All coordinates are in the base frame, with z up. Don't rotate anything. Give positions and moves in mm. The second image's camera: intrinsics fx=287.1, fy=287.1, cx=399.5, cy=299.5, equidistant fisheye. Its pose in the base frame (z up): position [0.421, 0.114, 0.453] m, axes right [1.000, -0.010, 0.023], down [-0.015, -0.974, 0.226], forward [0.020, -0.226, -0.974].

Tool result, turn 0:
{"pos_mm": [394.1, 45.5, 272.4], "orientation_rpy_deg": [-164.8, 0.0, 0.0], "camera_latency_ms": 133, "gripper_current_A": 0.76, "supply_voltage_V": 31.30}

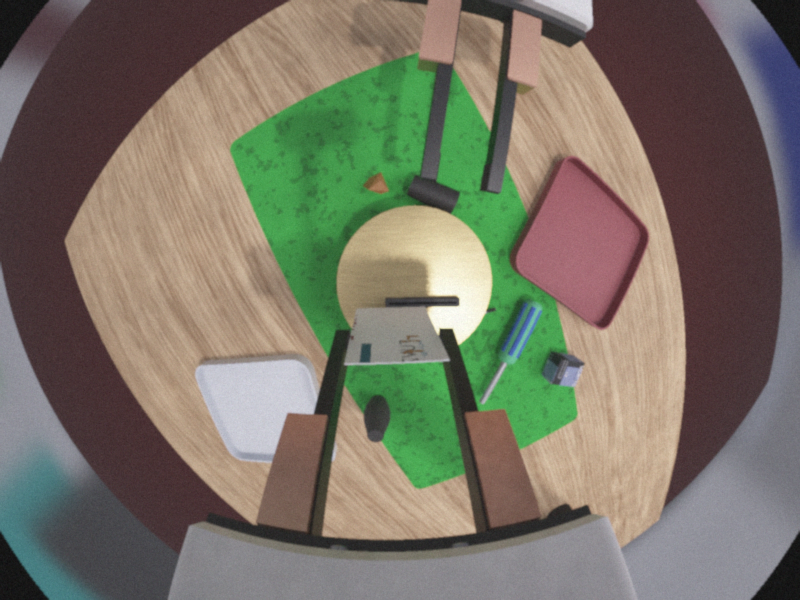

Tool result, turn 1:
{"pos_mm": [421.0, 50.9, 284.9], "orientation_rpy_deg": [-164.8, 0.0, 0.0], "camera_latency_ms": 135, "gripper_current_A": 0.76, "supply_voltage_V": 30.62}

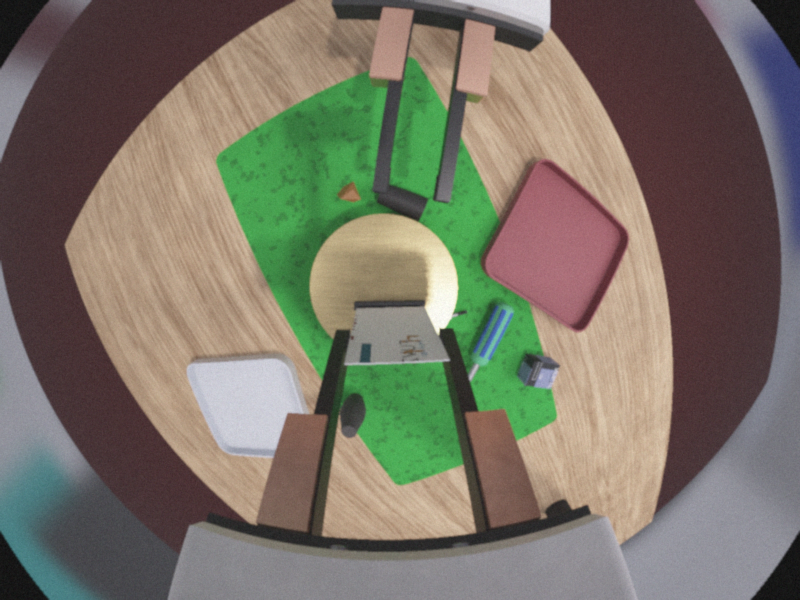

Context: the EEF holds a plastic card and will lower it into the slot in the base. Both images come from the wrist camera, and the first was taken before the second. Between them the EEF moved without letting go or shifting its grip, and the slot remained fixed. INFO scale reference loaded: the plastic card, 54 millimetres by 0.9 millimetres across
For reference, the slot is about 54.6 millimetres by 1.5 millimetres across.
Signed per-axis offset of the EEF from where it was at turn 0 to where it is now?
[26.9, 5.4, 12.5]
